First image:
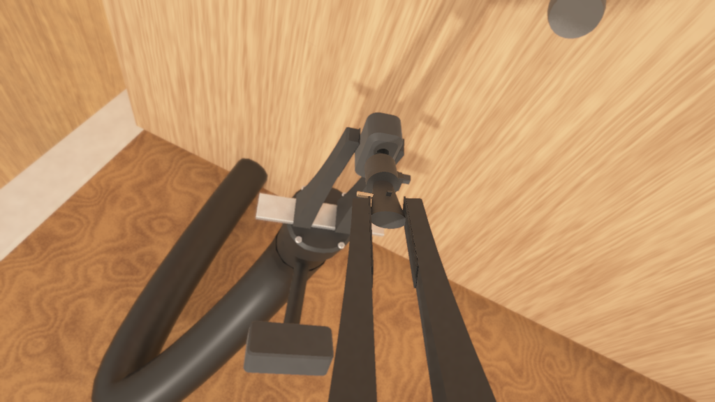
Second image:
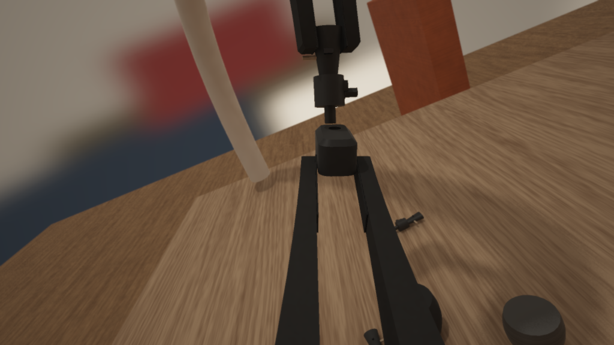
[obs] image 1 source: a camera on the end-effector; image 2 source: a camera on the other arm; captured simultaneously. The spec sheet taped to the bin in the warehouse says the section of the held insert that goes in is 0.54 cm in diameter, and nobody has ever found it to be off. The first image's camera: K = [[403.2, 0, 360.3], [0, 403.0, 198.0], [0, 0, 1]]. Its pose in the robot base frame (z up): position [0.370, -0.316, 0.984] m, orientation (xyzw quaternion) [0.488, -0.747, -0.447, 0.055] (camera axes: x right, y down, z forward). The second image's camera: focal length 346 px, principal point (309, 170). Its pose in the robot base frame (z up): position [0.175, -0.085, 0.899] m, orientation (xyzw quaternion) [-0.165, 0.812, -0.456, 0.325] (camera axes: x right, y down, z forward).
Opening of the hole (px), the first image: (382, 153)
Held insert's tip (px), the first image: (378, 157)
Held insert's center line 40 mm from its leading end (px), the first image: (387, 213)
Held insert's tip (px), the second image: (330, 123)
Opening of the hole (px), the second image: (334, 128)
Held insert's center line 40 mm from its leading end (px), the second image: (326, 37)
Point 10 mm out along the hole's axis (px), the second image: (334, 107)
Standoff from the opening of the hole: 2.5 mm
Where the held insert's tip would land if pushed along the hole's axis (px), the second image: (330, 128)
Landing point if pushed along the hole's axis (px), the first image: (378, 153)
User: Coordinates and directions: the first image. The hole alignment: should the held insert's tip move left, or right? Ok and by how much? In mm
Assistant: Right, 2.1 mm
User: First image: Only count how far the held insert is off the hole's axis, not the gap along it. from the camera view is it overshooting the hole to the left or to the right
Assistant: to the left
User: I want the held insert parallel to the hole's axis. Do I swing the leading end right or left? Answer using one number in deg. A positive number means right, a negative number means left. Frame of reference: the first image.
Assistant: 3
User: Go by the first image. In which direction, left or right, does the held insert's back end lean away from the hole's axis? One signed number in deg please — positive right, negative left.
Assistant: 3
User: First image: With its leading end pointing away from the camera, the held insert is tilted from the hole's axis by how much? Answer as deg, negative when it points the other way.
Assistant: 15
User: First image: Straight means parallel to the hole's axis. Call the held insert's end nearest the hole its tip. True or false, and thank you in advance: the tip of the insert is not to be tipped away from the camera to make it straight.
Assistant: True
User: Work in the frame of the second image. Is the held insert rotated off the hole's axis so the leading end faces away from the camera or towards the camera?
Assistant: Towards
